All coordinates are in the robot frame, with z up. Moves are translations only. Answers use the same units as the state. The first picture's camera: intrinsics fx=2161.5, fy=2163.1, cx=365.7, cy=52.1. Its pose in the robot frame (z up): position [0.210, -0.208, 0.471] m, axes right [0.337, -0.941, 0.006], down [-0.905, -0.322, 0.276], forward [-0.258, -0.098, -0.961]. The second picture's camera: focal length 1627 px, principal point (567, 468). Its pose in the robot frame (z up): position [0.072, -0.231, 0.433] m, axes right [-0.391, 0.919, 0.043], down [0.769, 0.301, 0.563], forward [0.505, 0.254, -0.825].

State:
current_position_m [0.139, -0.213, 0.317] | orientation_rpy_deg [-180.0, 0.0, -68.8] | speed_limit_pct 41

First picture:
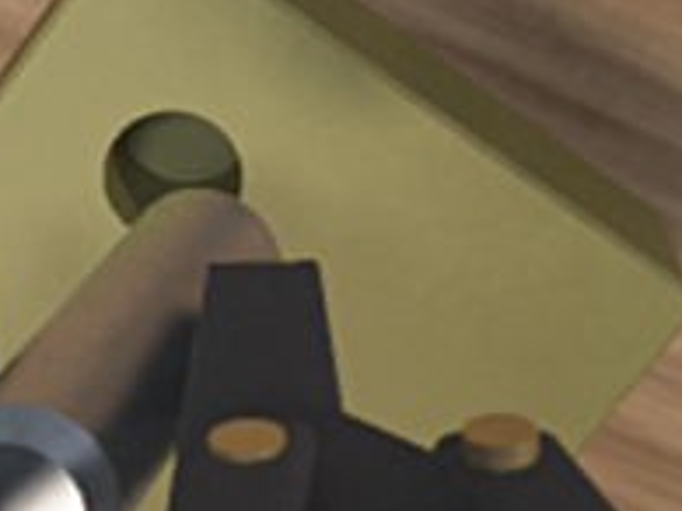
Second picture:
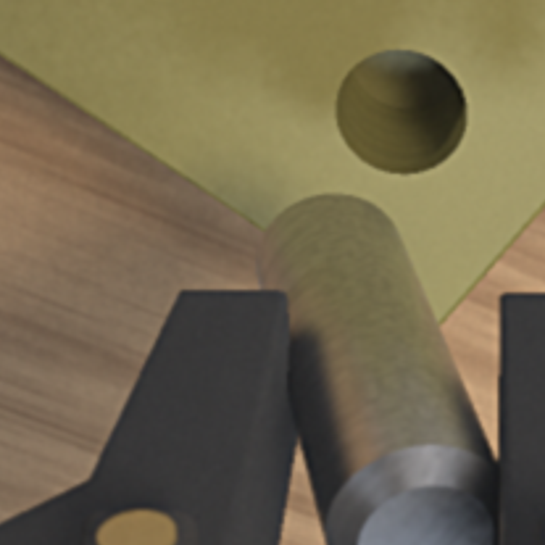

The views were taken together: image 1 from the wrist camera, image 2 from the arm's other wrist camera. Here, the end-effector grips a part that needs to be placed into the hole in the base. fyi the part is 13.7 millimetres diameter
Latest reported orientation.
[-180.0, 0.0, -68.8]
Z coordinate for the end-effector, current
0.317
